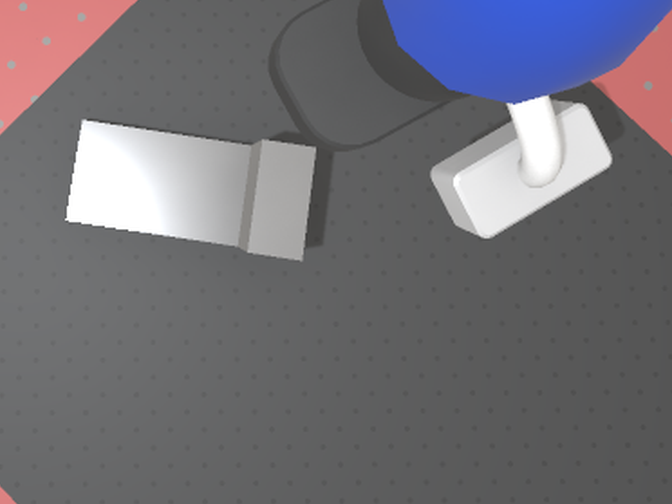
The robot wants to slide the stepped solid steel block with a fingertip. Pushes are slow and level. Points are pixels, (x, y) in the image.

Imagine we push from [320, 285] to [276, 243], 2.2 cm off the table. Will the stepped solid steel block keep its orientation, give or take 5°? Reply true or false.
true
